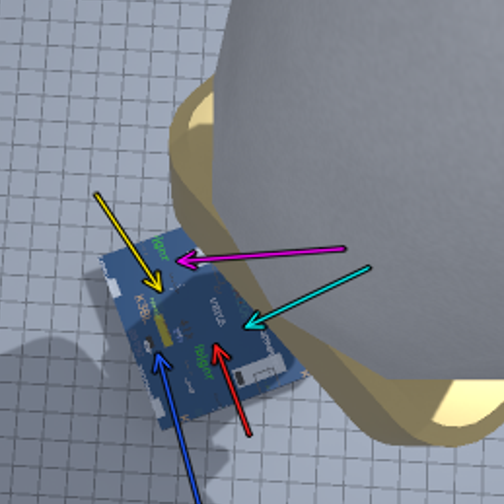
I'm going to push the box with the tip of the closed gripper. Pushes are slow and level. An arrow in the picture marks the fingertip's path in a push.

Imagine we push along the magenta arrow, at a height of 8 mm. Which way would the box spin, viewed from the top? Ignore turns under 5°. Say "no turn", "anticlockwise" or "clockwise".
anticlockwise
